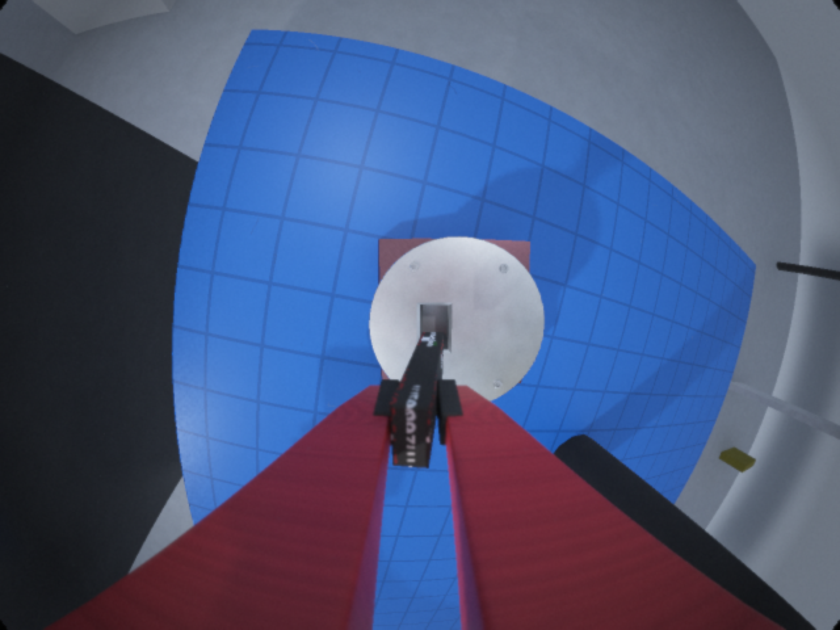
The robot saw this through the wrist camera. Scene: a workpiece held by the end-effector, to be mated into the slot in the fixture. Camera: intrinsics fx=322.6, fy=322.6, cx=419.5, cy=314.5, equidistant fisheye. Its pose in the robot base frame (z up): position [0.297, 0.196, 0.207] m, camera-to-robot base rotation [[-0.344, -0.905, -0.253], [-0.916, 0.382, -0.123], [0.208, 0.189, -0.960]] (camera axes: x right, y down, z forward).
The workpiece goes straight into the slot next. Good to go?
Not yet. Tilt the workpiece's back end 3.5° to the right, pivoting on its tip. Shift the workpiece 3.1 mm toward the top of the picture. Then guide it straight in.
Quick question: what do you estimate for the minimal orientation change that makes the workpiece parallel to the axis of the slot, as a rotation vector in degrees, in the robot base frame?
[3, -1, 0]
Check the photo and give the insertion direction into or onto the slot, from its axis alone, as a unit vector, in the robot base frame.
[-0.09, -0.25, -0.96]
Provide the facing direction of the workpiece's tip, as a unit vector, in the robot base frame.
[-0.11, -0.30, -0.95]
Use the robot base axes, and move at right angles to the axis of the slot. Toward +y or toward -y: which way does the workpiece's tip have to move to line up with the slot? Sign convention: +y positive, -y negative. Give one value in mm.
-1.2
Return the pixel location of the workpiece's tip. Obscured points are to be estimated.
[433, 351]
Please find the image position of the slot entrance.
[434, 328]
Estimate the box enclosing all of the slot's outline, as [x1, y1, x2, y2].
[419, 305, 449, 350]
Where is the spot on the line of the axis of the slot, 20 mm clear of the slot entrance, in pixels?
[433, 338]
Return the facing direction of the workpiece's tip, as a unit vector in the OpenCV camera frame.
[0.12, -0.19, 0.97]
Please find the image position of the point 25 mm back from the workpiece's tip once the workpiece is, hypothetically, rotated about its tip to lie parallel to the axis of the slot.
[431, 373]
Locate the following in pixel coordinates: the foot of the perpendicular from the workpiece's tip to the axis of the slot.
[433, 344]
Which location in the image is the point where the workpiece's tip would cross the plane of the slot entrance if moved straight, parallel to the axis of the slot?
[434, 334]
